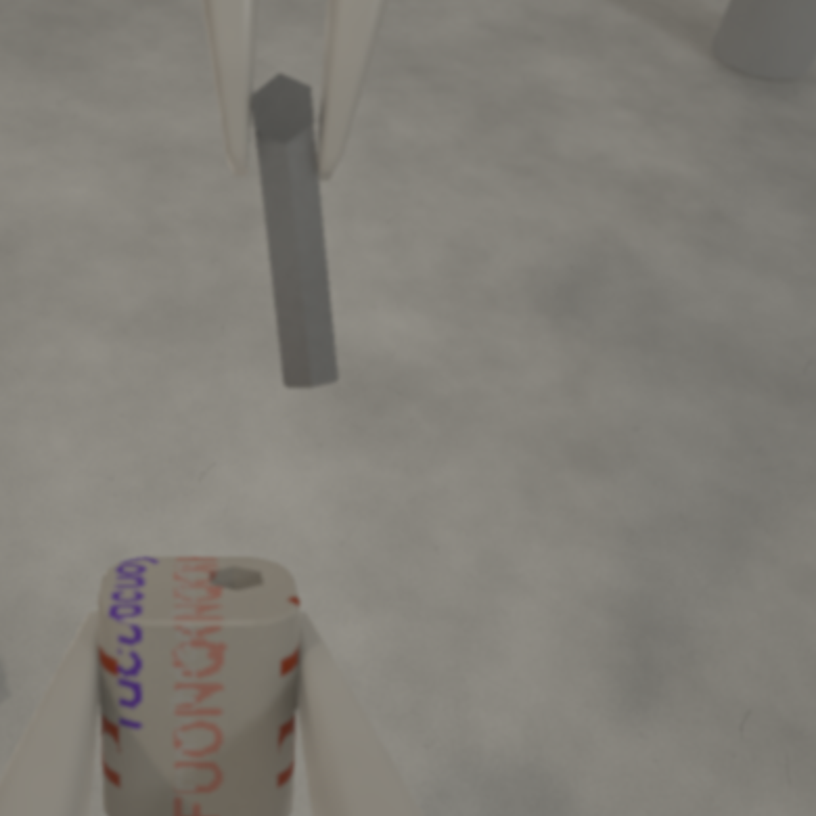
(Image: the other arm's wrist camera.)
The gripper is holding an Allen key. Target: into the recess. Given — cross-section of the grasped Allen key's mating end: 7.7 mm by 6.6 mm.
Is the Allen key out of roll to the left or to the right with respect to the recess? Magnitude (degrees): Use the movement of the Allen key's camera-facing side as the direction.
4° left
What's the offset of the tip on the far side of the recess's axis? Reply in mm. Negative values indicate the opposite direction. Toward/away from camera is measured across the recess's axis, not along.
-8.6
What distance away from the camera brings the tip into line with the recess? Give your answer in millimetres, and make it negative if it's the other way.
8.6
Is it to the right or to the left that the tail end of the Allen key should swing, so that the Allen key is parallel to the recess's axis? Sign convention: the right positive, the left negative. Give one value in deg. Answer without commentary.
8
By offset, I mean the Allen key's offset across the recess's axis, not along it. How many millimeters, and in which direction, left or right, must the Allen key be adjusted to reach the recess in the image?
9.1 mm, left
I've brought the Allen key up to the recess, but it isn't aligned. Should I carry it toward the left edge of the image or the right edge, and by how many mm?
The left edge, 9.1 mm
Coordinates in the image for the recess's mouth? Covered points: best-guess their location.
(235, 578)
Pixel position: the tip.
(310, 382)
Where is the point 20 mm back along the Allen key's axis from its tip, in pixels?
(293, 218)
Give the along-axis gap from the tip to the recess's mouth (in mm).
30.0
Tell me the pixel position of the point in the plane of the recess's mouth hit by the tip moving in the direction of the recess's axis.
(302, 607)
